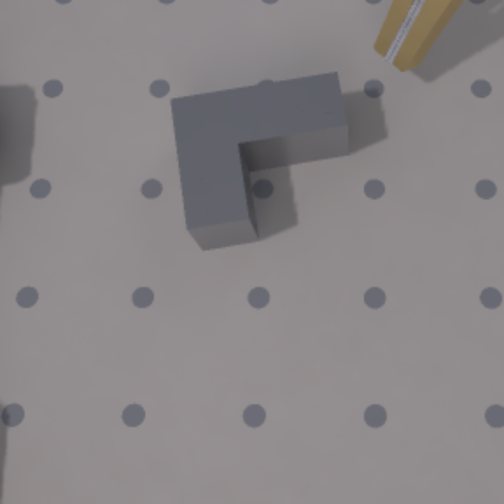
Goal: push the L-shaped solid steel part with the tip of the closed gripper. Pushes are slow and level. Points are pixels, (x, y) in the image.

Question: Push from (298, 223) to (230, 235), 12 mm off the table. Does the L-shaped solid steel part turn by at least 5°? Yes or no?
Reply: Yes

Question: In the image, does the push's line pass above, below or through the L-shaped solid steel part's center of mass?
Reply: Below it

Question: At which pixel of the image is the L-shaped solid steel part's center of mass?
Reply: (249, 150)

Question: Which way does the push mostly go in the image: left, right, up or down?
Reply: left
